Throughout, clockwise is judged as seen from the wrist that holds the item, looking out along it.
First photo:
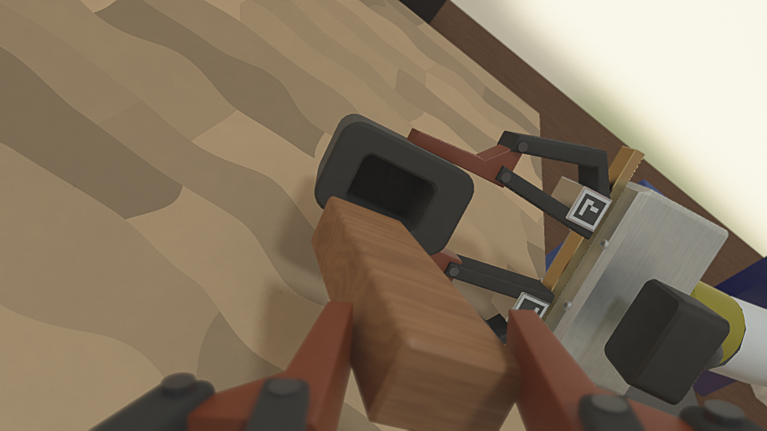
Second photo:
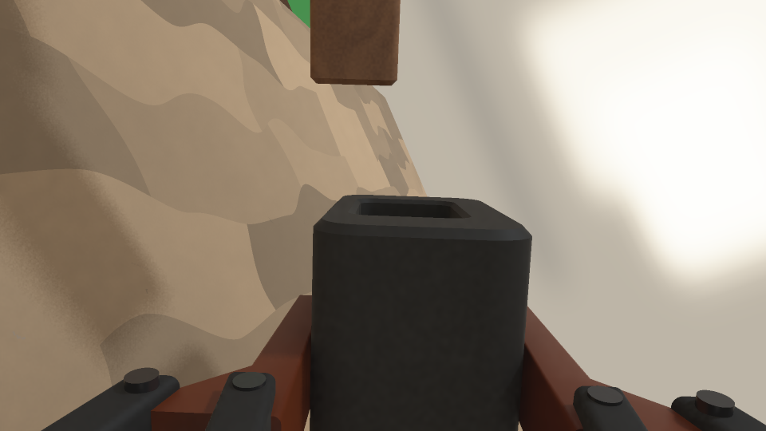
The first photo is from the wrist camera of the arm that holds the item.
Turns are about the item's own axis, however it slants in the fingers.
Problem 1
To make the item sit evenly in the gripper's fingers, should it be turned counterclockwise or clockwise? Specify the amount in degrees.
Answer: 24° counterclockwise

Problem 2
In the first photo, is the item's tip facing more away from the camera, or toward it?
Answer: away
